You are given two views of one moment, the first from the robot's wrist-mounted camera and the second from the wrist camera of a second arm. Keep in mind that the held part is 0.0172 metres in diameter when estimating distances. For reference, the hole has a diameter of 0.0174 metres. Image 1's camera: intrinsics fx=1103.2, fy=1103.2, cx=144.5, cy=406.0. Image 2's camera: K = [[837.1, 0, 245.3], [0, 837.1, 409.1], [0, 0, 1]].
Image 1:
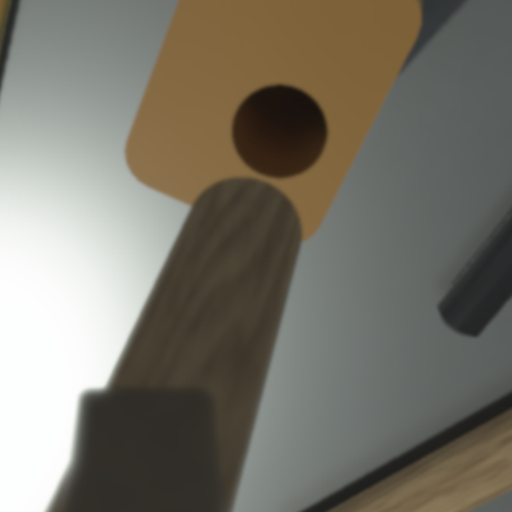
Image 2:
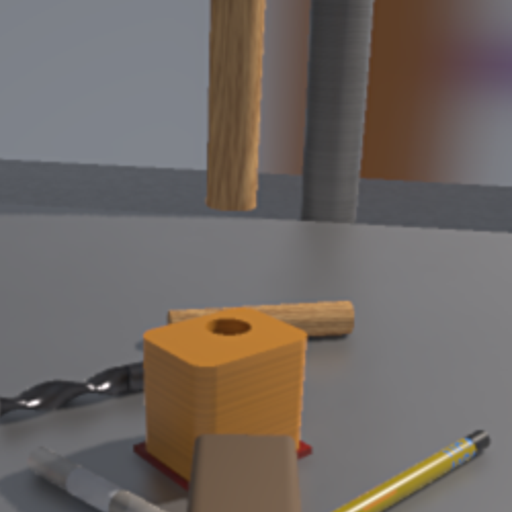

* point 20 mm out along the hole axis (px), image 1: [265, 171]
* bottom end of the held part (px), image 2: [231, 205]
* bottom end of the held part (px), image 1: [243, 232]
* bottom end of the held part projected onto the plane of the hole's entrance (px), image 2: [228, 326]
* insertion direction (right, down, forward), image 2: [-0.03, 0.89, 0.46]
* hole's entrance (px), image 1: [279, 132]
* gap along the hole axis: 45.0 mm
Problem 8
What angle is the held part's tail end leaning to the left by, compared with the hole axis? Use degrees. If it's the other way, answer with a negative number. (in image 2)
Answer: -0.5
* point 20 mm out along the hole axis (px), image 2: [229, 274]
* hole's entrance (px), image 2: [228, 326]
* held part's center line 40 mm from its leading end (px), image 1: [192, 370]
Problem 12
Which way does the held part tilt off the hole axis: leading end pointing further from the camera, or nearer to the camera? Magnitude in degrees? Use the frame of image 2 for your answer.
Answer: nearer, 0.3°
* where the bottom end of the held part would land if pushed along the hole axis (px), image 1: [279, 132]
